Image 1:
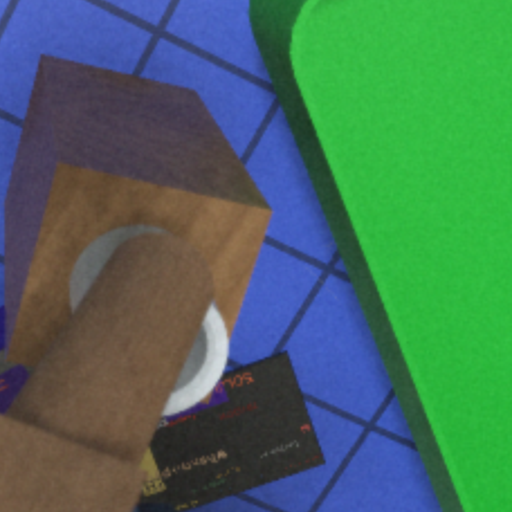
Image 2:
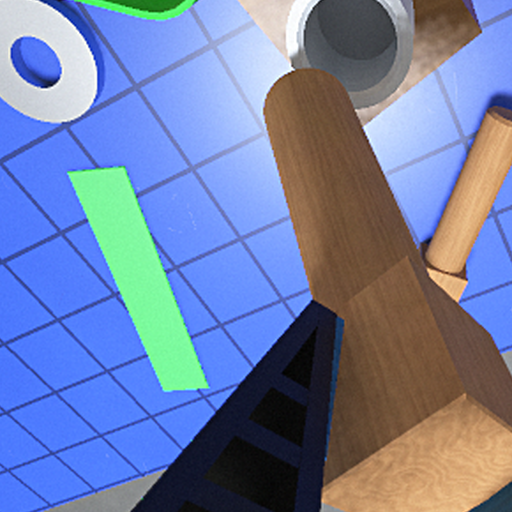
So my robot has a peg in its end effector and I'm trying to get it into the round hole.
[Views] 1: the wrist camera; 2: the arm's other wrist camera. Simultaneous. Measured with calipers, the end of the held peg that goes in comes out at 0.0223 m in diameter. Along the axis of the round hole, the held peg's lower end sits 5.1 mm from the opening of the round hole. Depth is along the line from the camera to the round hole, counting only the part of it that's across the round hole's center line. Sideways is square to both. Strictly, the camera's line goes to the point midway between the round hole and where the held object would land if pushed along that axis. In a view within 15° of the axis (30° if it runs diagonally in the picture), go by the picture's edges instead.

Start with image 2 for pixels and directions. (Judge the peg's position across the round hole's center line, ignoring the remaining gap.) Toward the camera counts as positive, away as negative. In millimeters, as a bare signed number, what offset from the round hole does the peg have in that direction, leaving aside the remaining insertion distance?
-17.4

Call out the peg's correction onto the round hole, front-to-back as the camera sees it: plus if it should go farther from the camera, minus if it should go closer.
-17.4 mm

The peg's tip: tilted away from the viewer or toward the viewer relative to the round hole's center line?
toward

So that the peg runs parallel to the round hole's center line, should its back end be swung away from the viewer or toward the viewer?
toward

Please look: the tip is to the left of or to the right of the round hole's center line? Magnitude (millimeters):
left, 4.7 mm
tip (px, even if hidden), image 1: (160, 280)
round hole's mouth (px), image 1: (153, 350)
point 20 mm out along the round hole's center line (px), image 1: (164, 393)
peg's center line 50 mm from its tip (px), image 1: (96, 396)
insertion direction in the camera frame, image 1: [0.00, -0.39, 0.92]
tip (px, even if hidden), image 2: (306, 108)
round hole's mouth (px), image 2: (349, 44)
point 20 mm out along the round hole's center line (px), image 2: (343, 66)
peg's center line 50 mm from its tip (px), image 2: (347, 224)
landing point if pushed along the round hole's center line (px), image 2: (308, 101)
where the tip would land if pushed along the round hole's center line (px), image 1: (157, 271)
